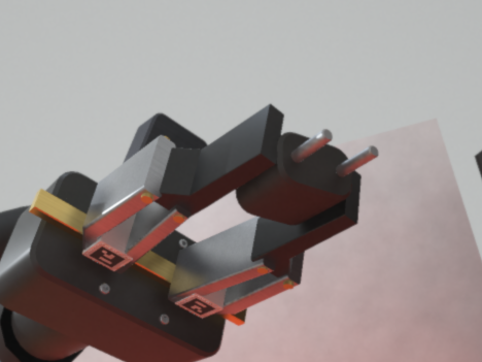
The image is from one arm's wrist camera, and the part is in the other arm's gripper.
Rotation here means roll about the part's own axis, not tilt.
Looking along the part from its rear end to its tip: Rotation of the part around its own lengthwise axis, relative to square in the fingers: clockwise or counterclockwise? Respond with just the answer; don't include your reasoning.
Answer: Clockwise
